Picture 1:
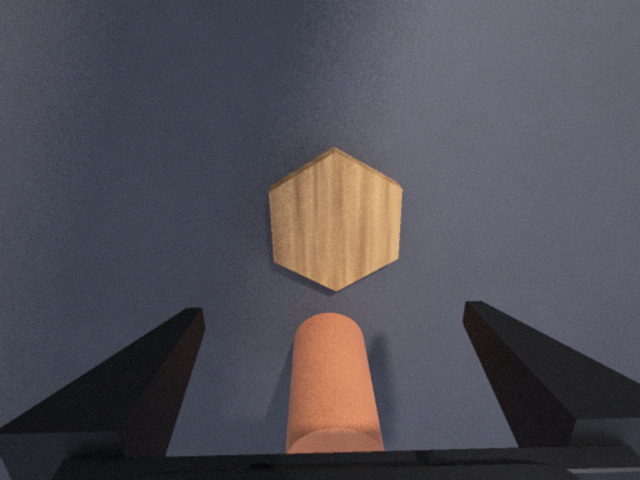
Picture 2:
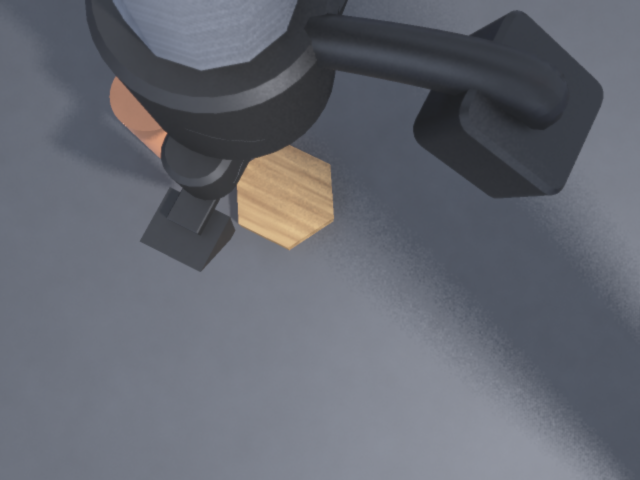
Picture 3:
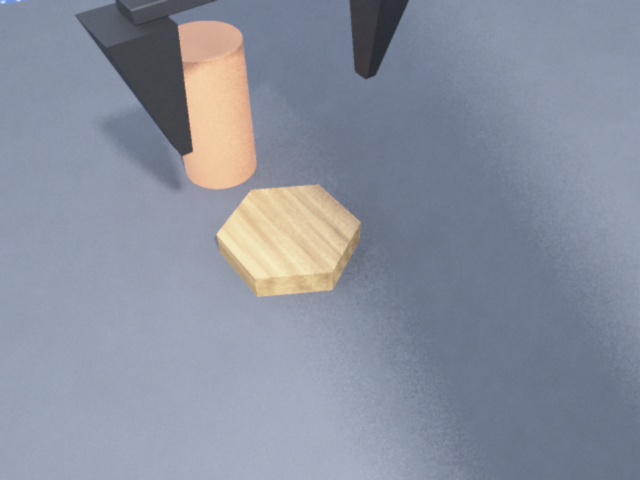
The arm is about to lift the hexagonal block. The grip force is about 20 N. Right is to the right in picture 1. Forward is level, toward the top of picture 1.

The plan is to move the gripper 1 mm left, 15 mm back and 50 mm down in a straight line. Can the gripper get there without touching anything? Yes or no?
Yes
